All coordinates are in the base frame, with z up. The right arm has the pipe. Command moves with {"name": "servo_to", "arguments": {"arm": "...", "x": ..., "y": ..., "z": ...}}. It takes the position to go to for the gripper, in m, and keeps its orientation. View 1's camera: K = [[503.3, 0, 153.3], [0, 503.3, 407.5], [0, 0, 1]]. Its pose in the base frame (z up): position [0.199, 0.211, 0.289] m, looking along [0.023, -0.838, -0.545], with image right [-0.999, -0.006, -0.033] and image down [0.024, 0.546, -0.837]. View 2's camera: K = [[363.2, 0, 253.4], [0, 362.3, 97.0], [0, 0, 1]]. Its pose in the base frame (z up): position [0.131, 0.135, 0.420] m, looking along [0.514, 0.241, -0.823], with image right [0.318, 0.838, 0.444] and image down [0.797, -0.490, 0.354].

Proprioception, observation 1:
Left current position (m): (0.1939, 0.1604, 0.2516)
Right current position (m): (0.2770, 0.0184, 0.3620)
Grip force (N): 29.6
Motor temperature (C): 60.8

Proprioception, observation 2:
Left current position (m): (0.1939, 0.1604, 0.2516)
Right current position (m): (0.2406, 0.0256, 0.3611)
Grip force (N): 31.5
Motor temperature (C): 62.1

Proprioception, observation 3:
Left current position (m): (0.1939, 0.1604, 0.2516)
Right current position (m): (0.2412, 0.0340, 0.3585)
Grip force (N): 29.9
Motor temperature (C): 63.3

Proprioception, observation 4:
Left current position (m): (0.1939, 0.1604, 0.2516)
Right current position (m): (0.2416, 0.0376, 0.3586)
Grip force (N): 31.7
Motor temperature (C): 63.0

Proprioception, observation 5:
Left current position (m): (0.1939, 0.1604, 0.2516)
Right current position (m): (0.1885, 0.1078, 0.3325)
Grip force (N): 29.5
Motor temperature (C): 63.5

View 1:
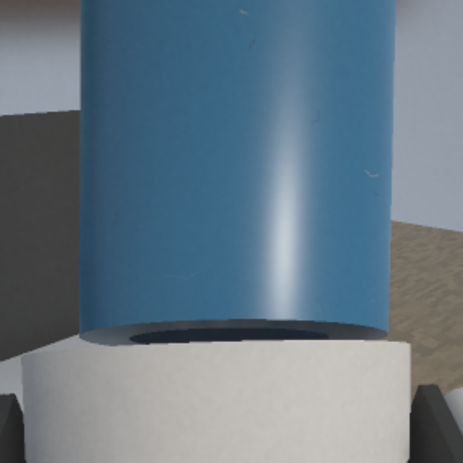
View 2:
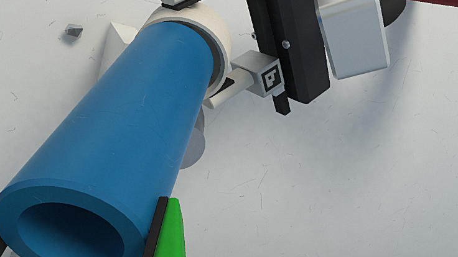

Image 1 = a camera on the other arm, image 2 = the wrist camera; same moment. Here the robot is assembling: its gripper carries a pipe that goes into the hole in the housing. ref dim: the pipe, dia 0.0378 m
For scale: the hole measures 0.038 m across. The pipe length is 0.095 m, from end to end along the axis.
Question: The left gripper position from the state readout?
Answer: (0.1939, 0.1604, 0.2516)
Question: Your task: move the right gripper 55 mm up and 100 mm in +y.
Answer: {"name": "servo_to", "arguments": {"arm": "right", "x": 0.1885, "y": 0.2078, "z": 0.3875}}
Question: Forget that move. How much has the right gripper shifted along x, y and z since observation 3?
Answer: (-0.0527, 0.0738, -0.0260)
